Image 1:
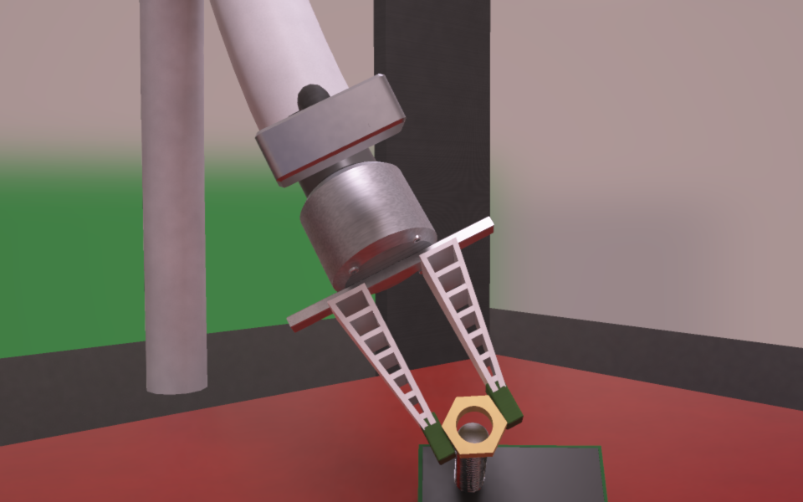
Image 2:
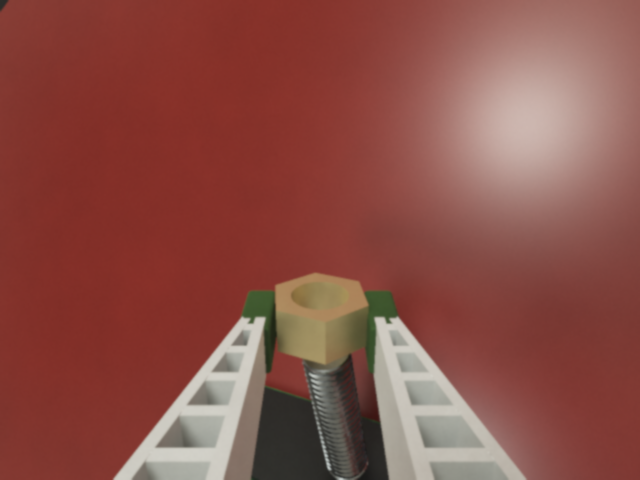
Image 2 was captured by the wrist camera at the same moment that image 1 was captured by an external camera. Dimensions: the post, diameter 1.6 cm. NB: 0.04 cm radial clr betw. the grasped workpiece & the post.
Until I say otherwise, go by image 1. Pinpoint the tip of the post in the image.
(473, 437)
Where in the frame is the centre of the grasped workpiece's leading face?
(474, 429)
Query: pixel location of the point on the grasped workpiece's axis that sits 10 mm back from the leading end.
(474, 425)
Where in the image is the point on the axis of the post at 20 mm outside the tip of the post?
(474, 420)
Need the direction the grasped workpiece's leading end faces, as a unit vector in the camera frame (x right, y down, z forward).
[0.09, 0.38, 0.92]
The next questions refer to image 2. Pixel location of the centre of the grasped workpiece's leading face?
(320, 334)
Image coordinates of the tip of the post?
(326, 352)
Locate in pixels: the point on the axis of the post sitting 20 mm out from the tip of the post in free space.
(316, 302)
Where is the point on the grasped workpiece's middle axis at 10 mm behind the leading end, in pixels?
(320, 305)
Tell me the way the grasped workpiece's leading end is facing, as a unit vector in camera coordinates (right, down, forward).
[0.00, 0.93, 0.37]
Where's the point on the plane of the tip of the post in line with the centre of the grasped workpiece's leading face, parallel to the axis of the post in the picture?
(323, 353)
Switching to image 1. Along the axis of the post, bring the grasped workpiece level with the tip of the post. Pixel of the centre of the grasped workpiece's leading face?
(474, 436)
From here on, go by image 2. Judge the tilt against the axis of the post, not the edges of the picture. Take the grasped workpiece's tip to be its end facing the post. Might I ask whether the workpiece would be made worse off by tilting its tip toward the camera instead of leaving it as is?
Yes
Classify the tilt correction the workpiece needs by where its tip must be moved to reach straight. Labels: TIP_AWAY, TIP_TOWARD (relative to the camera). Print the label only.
TIP_AWAY
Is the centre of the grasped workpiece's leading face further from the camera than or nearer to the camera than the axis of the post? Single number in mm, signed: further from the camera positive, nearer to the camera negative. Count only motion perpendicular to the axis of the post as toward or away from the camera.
-0.3
